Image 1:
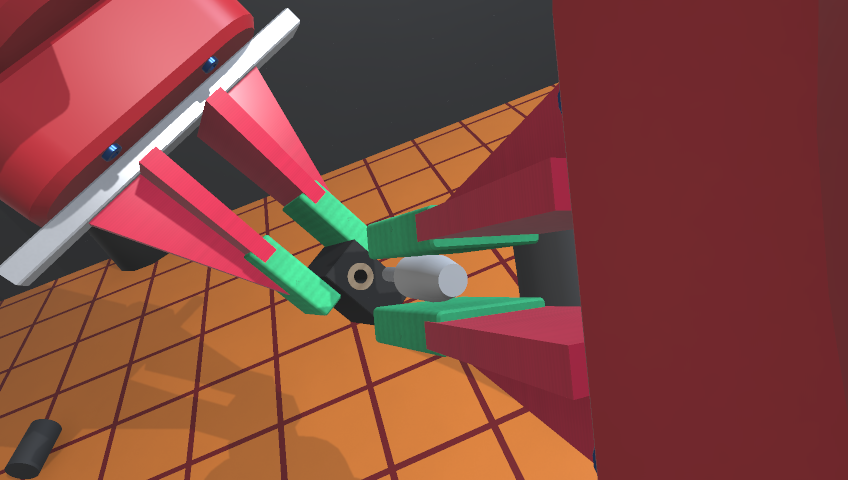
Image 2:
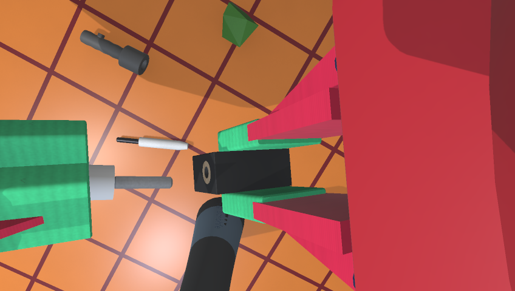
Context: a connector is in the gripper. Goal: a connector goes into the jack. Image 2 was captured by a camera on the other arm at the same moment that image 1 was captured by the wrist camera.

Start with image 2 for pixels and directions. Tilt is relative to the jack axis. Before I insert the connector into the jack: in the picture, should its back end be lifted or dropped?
Dropped

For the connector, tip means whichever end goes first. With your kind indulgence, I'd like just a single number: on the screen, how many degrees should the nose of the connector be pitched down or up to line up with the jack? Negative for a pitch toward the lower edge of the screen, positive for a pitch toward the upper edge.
+5.4°

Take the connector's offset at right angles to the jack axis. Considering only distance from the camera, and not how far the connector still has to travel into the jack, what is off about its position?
It is too far from the camera
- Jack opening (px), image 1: [360, 276]
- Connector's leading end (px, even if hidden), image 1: [387, 273]
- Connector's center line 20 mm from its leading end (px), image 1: [417, 276]
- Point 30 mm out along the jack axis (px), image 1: [406, 272]
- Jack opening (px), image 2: [206, 172]
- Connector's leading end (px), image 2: [171, 182]
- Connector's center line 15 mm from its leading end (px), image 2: [123, 182]
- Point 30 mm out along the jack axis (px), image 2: [112, 180]
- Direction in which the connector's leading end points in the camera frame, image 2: [0.87, 0.05, 0.49]
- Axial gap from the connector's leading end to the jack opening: 11.7 mm
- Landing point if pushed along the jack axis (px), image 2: [204, 179]
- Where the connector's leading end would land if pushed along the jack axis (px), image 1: [371, 275]
